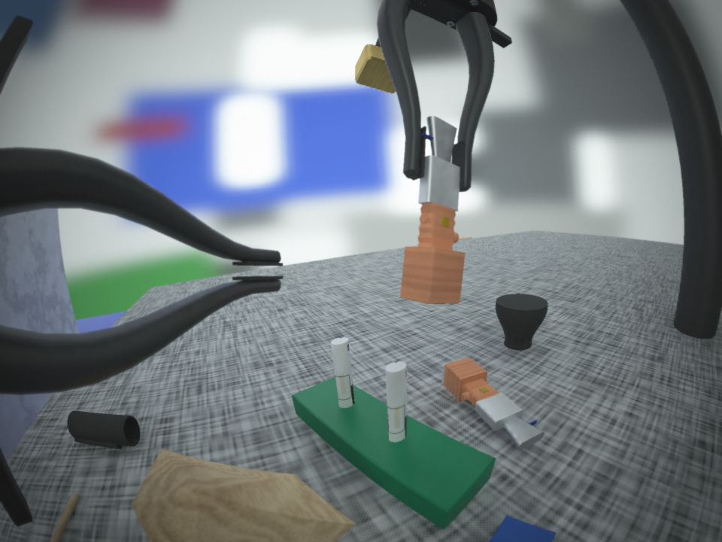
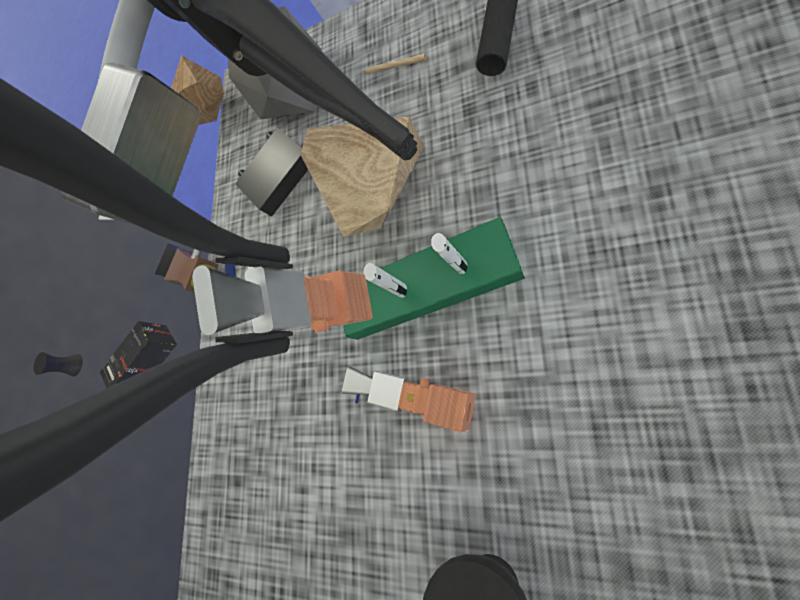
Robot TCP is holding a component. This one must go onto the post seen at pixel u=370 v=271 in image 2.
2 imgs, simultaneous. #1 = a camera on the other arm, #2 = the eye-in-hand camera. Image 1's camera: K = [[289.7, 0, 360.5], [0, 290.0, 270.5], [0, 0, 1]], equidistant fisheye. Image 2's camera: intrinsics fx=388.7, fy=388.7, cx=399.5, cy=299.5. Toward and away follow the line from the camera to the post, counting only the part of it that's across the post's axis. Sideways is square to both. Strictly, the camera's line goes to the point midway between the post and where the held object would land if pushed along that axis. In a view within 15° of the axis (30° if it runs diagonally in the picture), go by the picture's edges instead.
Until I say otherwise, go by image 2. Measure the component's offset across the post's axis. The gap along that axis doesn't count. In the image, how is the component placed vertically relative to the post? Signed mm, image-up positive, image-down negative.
-15.4 mm

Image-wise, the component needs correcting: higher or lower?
Higher

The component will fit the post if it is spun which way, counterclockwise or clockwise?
counterclockwise

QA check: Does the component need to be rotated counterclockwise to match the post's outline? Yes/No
Yes

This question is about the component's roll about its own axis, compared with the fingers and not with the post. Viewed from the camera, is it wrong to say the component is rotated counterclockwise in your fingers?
No

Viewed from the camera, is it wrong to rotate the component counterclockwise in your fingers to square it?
Yes

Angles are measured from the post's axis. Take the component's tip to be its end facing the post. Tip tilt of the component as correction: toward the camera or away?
As correction, the tip should be tilted 9° toward the camera.

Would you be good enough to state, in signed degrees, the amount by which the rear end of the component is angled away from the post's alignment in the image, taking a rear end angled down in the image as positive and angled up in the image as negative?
+9°

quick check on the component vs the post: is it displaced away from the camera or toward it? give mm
toward the camera, 12.6 mm

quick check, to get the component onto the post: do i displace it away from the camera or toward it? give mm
away from the camera, 12.6 mm
